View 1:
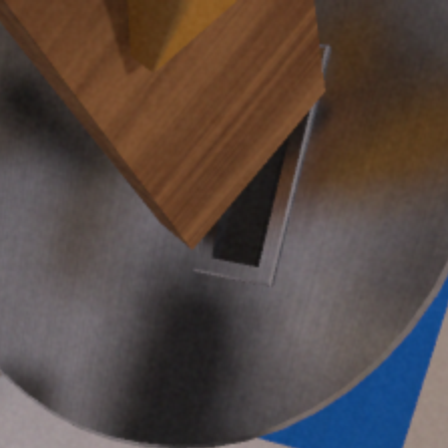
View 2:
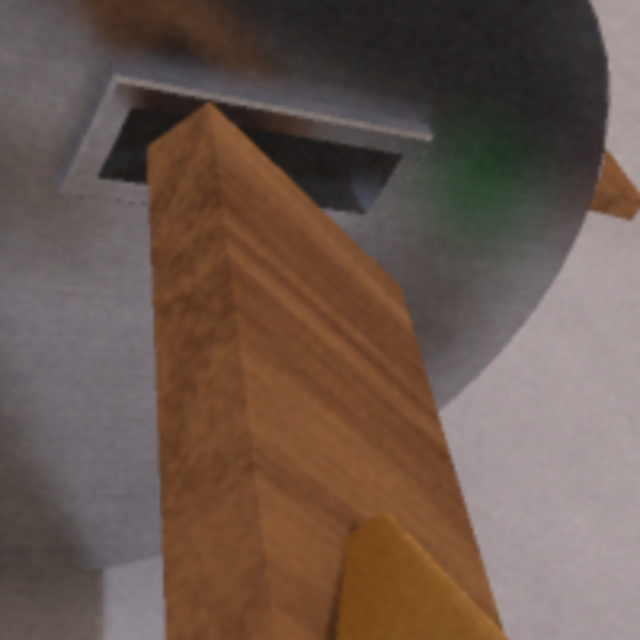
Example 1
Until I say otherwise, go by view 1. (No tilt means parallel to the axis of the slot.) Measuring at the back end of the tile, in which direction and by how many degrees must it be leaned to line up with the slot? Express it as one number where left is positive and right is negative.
+2.6°

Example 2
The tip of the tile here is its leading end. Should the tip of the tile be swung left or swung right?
It should be swung right.

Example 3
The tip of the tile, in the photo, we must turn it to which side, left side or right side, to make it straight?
right

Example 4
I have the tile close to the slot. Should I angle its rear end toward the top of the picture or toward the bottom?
Bottom

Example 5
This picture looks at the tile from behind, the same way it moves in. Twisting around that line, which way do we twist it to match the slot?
Counterclockwise.

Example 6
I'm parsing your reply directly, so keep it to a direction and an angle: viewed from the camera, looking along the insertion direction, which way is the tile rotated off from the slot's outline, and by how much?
clockwise 26.6°

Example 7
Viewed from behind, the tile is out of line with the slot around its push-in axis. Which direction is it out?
Clockwise

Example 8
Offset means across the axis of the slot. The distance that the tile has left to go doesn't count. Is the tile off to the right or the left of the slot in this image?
The left

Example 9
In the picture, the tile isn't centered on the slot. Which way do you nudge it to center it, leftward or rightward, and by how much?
Rightward, 1.1 mm

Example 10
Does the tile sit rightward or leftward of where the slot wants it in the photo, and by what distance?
Leftward, 1.1 mm
